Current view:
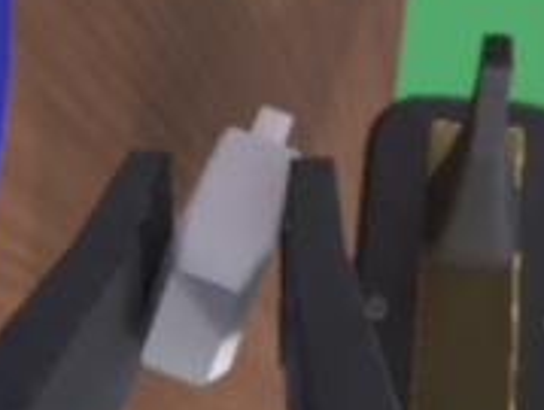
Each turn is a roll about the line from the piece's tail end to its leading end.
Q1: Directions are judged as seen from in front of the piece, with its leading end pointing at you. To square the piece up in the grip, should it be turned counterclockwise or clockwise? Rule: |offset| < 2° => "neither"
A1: clockwise
